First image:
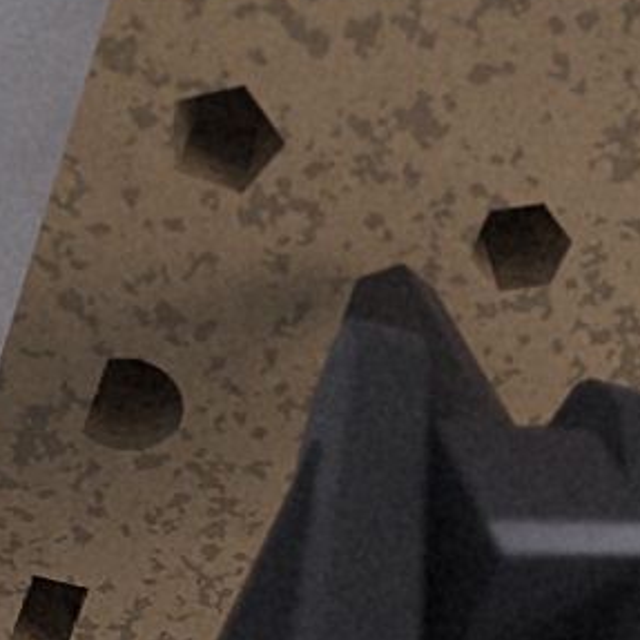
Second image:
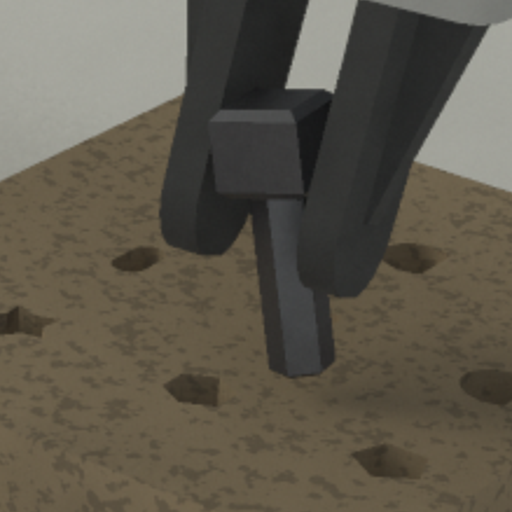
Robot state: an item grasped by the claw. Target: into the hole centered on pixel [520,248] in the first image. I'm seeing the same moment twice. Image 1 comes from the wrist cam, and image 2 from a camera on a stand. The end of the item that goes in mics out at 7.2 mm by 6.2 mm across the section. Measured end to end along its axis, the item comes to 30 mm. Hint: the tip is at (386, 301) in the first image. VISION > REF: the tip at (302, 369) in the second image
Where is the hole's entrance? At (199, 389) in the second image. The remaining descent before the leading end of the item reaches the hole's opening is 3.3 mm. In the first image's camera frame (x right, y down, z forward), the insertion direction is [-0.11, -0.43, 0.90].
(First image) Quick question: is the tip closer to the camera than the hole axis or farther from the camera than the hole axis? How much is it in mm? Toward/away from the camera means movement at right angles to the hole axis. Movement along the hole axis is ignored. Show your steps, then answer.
The first image: tip at (386, 301), hole at (520, 248)
The second image: tip at (302, 369), hole at (199, 389)
Let g be the gap along the axis, d the offset away from the first image's camera, and s the offset to the right in the first image
s ≈ -10.7 mm
In the first image it looks 0.4 mm out along the axis: 0.46 g + 0.88 d + 0.13 s = 0.4
In the second image it looks 3.5 mm out along the axis: 0.9 g + 0.44 d - 0.04 s = 3.5
Solving: g = 3.2 mm, d = 0.3 mm
So: 0.3 mm farther

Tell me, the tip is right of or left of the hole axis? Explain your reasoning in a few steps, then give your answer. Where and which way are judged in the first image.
Tip at (386, 301), hole at (520, 248)
Gap along the axis ≈ 3.3 mm
Pushed straight in, it lands at (385, 280)
Its miss has a component of 138.8 px left
Scale that way ≈ 13.02 px/mm
Offset = 138.8 / 13.02 = 10.7 mm
So: Left

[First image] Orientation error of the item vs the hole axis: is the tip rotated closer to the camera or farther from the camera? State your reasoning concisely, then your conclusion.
Tip at (386, 301)
20 mm back along its center line: (480, 482)
If it were straight, that would be at (397, 471)
The difference has a component of 35.0 px farther from the camera
At about 14.09 px/mm, that's 35.0 / 14.09 = 2.5 mm
Its back end leans asin(2.5 / 20) = 7° that way, so its tip points closer to the camera
So: Closer

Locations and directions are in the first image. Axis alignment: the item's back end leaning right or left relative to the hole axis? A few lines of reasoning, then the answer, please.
Tip at (386, 301)
20 mm back along its center line: (480, 482)
If it were straight, that would be at (397, 471)
The difference has a component of 76.7 px right
At about 17.6 px/mm, that's 76.7 / 17.6 = 4.4 mm
Its back end leans asin(4.4 / 20) = 13° that way, so its tip points left
So: Right

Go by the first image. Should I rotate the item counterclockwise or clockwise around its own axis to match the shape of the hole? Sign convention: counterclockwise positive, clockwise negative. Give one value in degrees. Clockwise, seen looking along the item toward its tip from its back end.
-5

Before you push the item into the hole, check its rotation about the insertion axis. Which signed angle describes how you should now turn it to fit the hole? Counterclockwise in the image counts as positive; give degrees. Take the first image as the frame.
-5°
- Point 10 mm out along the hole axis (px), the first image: (542, 311)
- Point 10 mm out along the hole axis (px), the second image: (209, 305)
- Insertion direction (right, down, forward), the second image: [-0.07, 0.89, 0.45]
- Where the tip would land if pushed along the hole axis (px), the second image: (299, 396)

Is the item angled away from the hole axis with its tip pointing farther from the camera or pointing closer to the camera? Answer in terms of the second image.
Closer

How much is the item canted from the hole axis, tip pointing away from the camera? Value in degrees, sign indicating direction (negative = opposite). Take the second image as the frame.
-6
